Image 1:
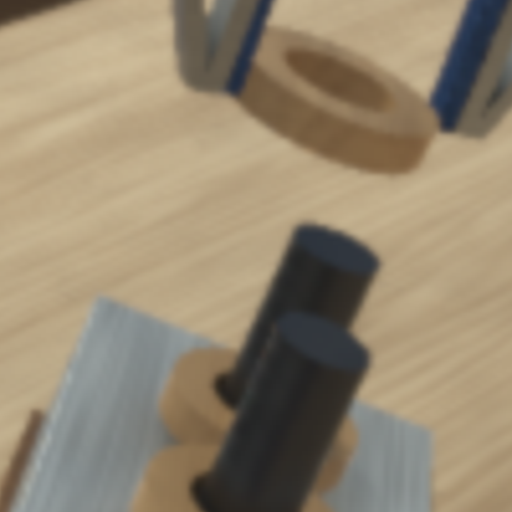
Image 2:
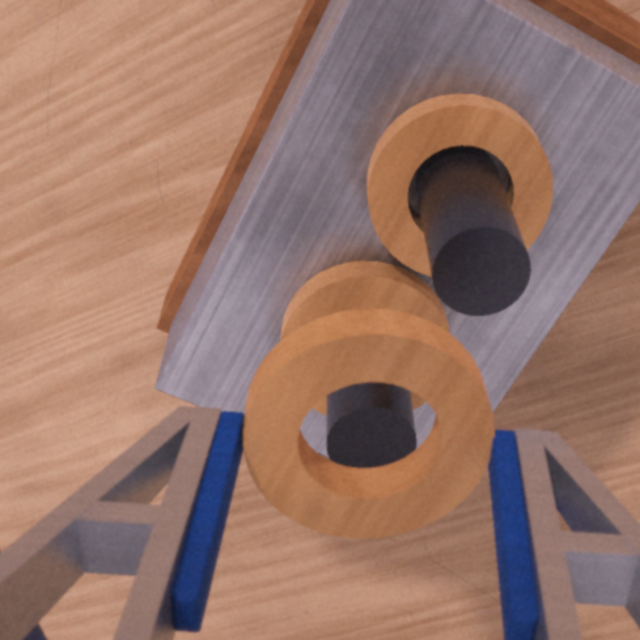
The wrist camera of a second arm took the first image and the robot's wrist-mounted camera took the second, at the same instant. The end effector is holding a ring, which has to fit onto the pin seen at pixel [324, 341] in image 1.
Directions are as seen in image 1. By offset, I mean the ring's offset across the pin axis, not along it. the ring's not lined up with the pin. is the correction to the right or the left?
to the right

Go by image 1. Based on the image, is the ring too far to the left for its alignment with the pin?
Yes

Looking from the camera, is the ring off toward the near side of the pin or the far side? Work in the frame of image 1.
Far side

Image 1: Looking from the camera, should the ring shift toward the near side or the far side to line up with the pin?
Near side

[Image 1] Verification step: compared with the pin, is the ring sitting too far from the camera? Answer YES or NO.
YES

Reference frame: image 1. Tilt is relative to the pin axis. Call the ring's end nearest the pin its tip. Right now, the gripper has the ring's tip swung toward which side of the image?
Left

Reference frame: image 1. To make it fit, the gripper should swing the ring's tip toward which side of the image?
Right
